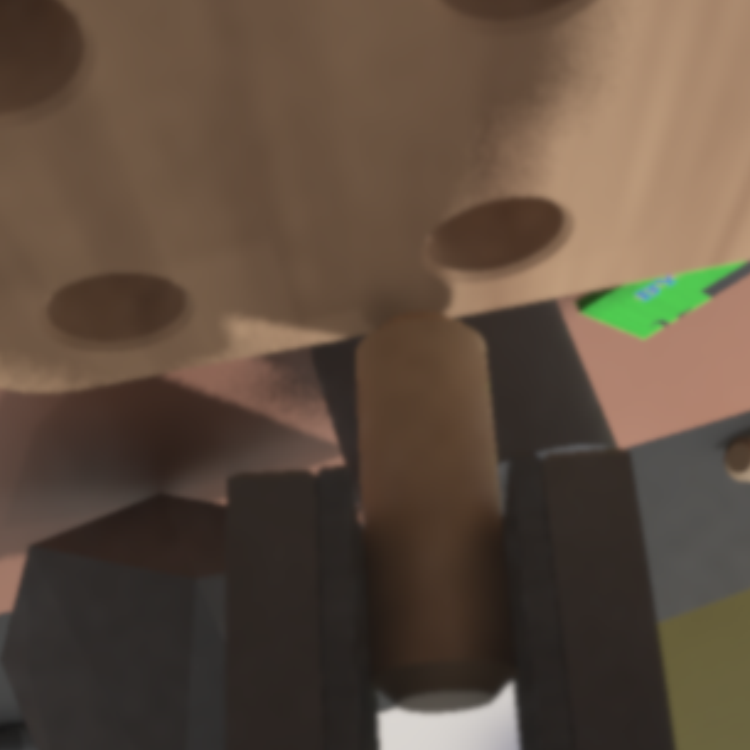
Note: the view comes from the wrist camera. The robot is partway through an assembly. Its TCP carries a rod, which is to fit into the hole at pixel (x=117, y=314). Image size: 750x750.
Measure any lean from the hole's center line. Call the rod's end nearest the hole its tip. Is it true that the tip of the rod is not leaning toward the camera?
Yes

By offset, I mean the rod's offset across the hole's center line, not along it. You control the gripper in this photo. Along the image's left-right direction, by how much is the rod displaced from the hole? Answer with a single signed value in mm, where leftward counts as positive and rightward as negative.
-26 mm

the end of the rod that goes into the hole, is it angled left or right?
right

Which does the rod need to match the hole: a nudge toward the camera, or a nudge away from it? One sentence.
It needs a nudge toward the camera.

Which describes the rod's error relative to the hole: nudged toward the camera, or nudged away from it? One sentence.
It's nudged away from the camera.
